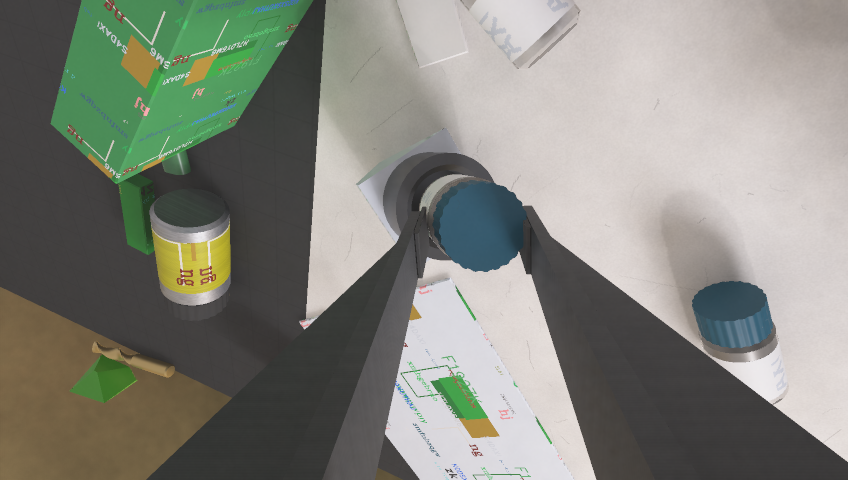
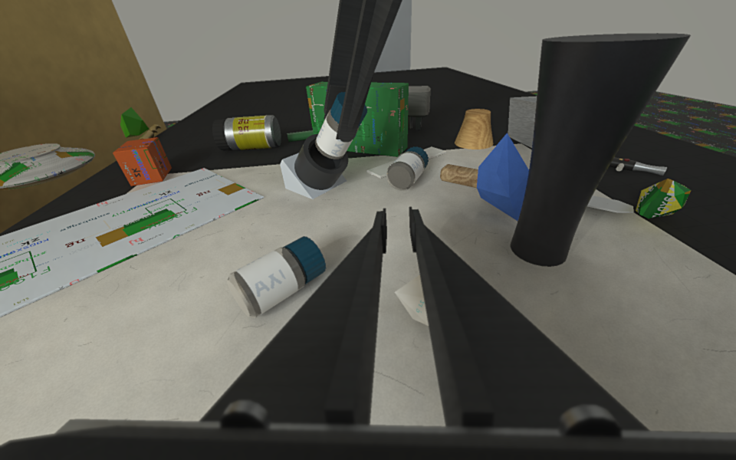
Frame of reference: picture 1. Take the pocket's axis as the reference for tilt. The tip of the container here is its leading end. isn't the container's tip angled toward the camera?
no
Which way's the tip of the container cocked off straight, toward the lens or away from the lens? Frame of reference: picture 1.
Away
